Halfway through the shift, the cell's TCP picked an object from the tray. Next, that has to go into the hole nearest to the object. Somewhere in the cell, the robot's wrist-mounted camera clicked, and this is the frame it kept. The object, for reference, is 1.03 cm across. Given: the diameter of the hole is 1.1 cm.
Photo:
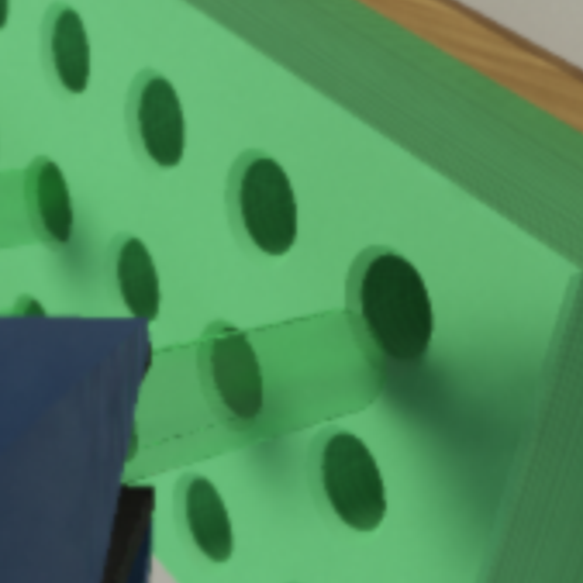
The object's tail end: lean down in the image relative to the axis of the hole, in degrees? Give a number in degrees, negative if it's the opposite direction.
-1
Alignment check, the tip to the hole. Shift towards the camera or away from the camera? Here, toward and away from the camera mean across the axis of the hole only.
Towards
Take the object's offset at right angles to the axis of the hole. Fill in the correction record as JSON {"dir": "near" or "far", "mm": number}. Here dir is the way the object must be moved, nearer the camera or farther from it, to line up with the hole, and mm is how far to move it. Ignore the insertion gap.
{"dir": "near", "mm": 2.1}
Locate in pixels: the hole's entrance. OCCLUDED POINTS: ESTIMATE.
x=387, y=310
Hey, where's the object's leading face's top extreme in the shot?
x=343, y=312
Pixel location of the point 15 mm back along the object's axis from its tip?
x=226, y=392
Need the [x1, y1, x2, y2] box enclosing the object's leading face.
[324, 311, 386, 403]
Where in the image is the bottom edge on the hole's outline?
x=401, y=363
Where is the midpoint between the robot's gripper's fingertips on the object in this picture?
x=82, y=424
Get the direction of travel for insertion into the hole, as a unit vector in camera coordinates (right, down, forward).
[0.66, -0.14, 0.74]
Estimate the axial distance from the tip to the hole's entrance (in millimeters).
3.7
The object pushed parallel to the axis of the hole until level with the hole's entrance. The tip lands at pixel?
x=383, y=349
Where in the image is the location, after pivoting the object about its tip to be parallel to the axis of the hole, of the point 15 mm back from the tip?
x=223, y=396
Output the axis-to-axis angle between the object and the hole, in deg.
3
